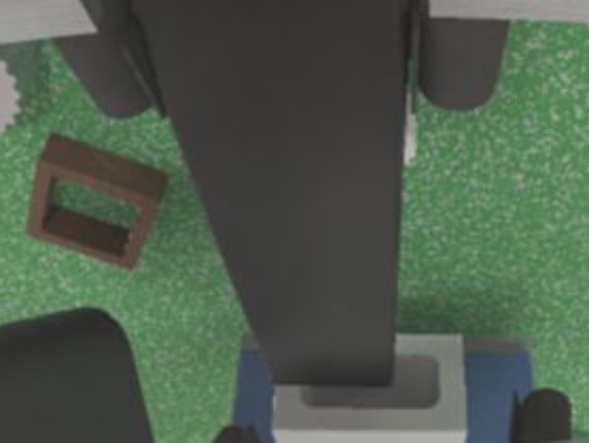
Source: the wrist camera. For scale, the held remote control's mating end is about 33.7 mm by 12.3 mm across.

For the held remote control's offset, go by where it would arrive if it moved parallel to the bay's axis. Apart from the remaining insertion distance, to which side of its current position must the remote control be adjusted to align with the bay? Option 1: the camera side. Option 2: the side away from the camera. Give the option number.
1
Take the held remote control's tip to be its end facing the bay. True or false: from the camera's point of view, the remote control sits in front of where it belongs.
False
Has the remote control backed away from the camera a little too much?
Yes
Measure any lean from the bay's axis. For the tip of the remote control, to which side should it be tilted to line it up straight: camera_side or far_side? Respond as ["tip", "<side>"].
["tip", "camera_side"]
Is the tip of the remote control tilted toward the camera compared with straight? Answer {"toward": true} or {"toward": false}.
{"toward": false}
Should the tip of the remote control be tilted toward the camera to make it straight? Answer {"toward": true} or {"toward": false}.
{"toward": true}
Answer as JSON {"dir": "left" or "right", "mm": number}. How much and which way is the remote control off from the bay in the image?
{"dir": "left", "mm": 9.7}
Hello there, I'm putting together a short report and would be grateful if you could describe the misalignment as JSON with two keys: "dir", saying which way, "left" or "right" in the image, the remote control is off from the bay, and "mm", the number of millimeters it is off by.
{"dir": "left", "mm": 9.7}
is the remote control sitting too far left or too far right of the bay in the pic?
too far left
